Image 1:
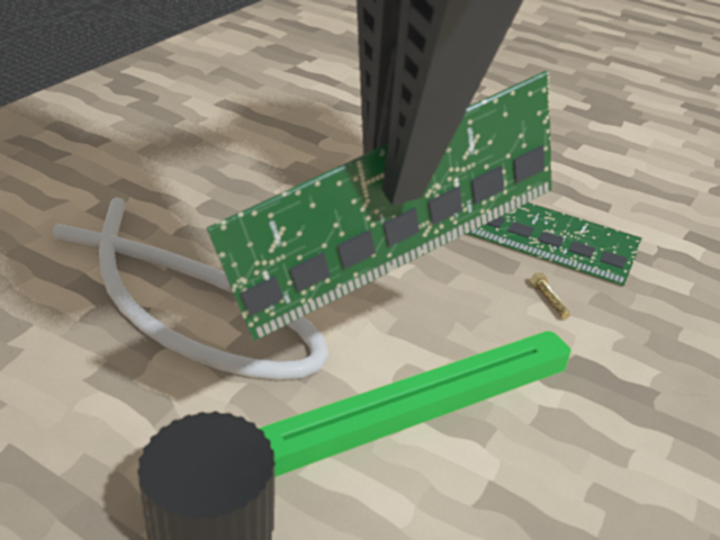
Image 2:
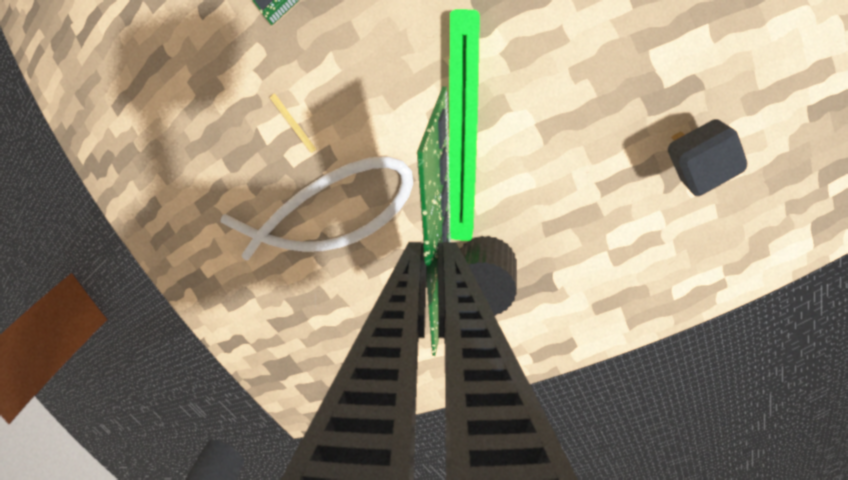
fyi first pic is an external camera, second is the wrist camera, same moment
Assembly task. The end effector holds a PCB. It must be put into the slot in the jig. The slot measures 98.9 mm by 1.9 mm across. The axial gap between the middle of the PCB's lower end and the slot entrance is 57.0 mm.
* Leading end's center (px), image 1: [408, 261]
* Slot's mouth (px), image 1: [419, 390]
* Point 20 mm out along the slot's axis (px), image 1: [427, 345]
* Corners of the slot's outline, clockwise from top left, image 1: [288, 432], [529, 349], [533, 352], [291, 437]
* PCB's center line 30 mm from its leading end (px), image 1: [392, 176]
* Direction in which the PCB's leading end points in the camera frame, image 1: [0.18, 0.71, 0.68]
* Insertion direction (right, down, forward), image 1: [-0.08, 0.79, 0.61]
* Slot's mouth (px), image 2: [462, 134]
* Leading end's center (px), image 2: [447, 202]
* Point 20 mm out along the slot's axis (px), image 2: [458, 146]
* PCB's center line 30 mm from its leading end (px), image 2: [433, 257]
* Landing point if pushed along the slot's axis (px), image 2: [462, 156]
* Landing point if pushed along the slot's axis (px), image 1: [389, 400]

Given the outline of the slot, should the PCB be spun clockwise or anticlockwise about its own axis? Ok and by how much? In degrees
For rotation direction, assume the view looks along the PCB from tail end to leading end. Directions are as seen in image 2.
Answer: Anticlockwise, 1°

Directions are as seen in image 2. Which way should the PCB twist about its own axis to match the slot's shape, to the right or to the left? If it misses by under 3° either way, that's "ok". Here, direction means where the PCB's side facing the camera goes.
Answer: ok

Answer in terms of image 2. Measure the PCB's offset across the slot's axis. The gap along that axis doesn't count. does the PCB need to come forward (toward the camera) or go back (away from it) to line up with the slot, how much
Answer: forward, 11.0 mm

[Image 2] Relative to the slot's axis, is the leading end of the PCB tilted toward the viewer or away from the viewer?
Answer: Toward

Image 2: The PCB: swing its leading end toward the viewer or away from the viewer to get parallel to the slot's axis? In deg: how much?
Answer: Away, 16°

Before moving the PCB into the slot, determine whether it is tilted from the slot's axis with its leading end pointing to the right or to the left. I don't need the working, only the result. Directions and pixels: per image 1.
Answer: Right
